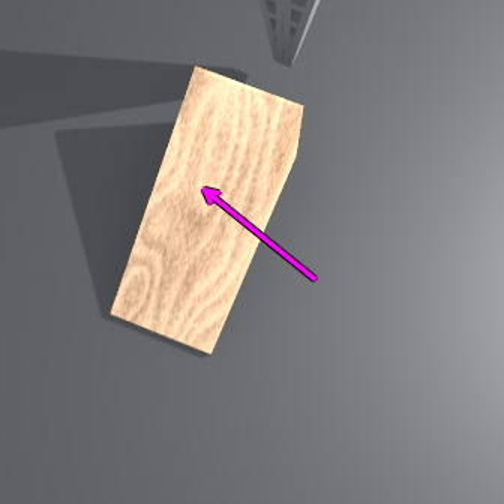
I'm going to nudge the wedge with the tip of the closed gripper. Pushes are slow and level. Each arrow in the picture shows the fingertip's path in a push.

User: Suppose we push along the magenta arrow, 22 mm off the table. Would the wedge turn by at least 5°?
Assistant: Yes.
